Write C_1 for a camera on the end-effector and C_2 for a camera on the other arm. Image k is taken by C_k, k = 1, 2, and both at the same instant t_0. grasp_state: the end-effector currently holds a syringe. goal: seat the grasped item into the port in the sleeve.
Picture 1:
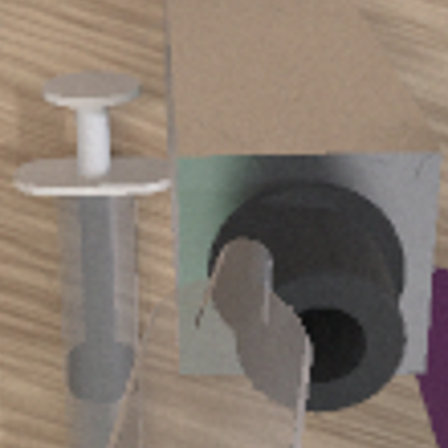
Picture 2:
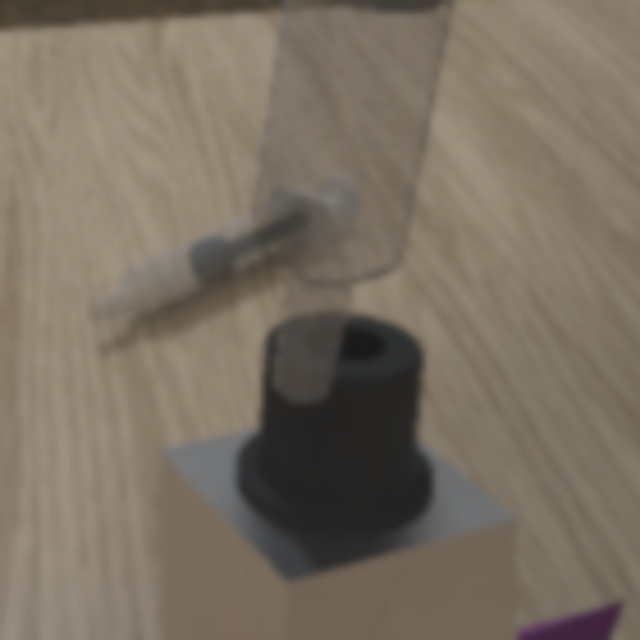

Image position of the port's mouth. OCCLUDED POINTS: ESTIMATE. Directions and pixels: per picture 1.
[321, 345]
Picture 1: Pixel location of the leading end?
[245, 262]
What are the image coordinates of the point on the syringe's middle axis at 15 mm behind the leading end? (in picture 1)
[226, 351]
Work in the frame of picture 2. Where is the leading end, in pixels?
[301, 386]
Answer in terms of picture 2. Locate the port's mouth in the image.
[344, 343]
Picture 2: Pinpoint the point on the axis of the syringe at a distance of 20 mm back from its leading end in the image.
[336, 185]
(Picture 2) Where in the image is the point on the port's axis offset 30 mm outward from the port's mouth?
[368, 36]
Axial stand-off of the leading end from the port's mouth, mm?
1 mm
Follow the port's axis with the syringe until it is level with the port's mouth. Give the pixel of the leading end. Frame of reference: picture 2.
[300, 392]
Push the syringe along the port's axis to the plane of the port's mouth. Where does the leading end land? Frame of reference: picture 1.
[244, 259]
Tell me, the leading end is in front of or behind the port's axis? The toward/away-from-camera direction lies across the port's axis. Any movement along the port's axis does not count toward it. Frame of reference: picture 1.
in front
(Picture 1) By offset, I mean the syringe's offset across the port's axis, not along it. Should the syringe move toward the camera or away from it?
away
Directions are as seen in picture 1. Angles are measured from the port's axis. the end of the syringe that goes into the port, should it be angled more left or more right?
left
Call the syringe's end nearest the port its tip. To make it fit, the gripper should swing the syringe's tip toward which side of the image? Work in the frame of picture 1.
Left
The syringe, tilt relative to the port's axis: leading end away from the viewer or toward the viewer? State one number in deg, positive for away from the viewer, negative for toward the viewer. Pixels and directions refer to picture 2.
8
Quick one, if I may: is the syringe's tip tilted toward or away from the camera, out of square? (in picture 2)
Away
